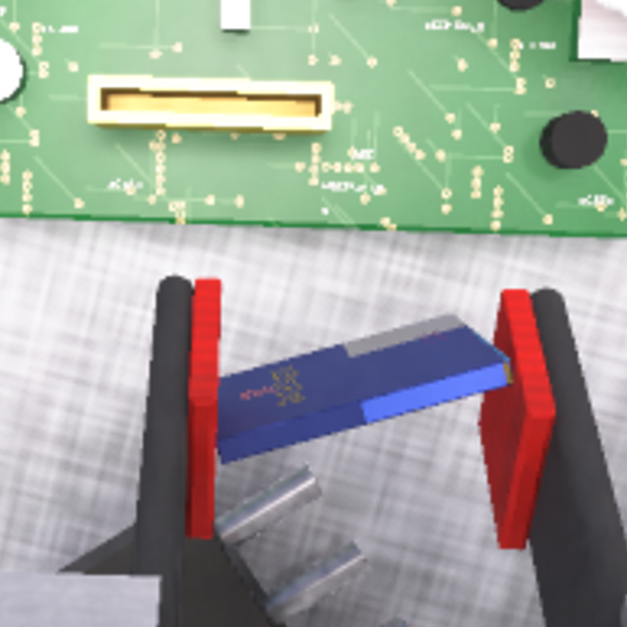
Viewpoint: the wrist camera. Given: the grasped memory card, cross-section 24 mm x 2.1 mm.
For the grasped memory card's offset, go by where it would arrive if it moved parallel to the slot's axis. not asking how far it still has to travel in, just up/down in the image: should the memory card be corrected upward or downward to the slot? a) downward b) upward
b
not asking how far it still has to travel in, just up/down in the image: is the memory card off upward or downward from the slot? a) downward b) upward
a
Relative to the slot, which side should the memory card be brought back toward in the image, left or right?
Left
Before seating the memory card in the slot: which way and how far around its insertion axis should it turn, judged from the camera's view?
clockwise 18°
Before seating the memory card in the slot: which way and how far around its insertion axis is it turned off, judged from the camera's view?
counterclockwise 18°
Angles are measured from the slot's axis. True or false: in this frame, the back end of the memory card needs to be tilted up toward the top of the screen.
True
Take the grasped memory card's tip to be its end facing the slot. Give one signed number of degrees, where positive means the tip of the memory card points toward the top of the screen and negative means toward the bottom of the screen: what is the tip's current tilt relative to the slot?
2
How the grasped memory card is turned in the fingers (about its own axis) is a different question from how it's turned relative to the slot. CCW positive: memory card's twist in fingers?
+18°
